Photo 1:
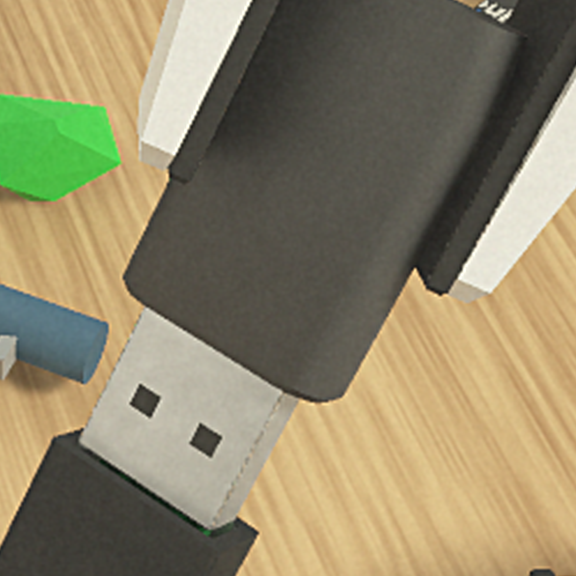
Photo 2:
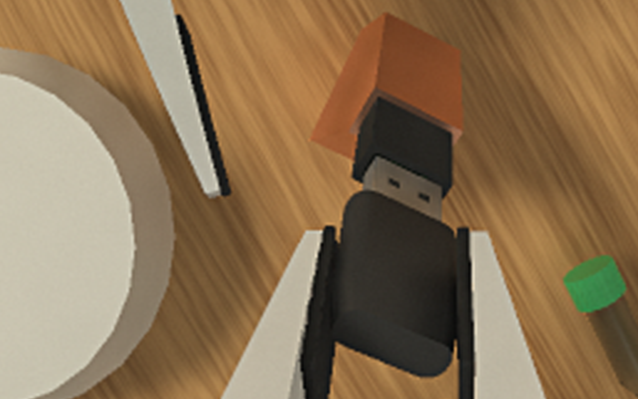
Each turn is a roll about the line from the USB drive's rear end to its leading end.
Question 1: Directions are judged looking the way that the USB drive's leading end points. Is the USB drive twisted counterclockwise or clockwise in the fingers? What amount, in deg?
clockwise, 30°
